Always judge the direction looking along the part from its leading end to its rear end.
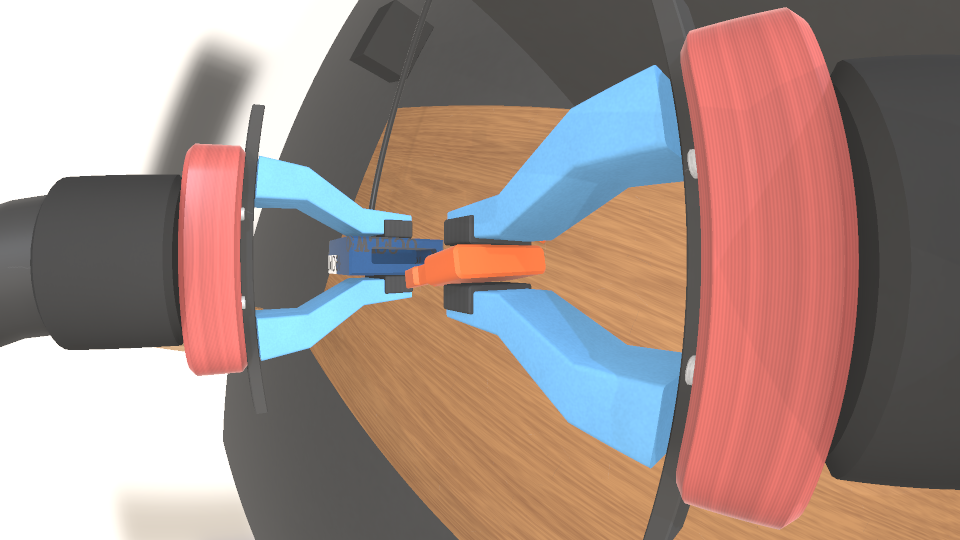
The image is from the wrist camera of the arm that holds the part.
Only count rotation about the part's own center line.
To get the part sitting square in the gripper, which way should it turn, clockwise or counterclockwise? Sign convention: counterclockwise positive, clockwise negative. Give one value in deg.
2

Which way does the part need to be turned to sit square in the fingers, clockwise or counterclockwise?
counterclockwise

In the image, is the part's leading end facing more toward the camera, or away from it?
away
